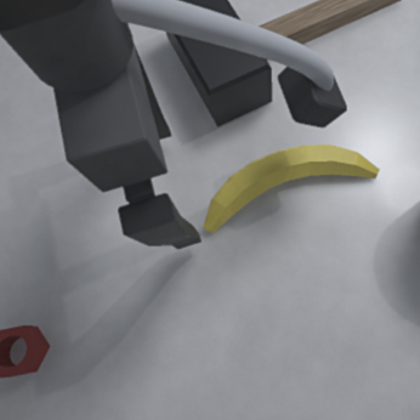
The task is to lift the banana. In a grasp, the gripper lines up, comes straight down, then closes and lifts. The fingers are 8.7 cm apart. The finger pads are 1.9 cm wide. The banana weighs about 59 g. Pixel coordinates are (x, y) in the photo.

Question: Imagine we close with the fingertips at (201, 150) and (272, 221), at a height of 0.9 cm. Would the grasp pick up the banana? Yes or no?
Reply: Yes
